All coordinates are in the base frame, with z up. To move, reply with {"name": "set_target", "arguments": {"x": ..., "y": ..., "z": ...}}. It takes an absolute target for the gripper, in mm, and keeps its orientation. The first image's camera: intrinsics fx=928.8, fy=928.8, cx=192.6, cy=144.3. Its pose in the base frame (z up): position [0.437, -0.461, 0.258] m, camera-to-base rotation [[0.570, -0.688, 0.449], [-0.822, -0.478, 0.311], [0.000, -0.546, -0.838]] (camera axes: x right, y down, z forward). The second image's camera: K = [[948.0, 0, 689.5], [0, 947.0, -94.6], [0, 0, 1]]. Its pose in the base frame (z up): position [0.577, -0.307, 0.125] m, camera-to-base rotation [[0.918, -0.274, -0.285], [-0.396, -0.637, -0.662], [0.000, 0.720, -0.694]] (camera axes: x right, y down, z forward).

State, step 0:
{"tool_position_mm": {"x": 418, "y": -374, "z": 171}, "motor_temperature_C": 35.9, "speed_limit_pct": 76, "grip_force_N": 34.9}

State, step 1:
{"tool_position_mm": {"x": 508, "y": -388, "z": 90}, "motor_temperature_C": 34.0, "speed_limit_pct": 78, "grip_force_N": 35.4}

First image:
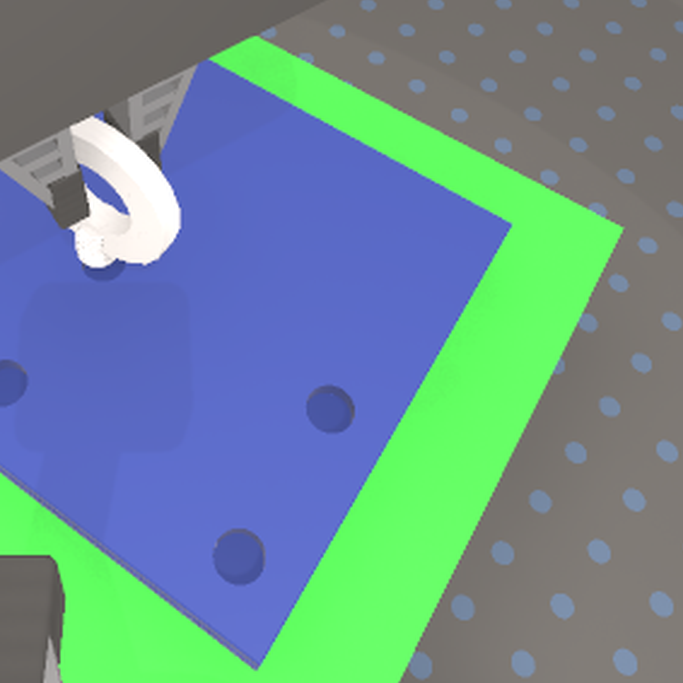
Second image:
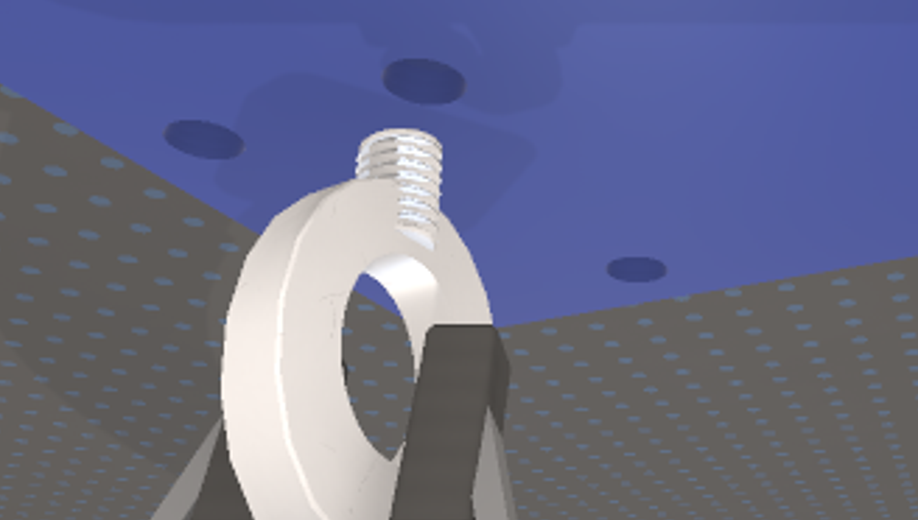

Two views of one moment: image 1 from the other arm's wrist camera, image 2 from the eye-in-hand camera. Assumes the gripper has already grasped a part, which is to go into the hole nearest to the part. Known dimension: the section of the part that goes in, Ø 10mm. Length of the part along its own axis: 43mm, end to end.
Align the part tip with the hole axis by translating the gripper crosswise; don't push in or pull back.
{"name": "set_target", "arguments": {"x": 509, "y": -388, "z": 90}}

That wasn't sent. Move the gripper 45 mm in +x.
{"name": "set_target", "arguments": {"x": 553, "y": -388, "z": 90}}
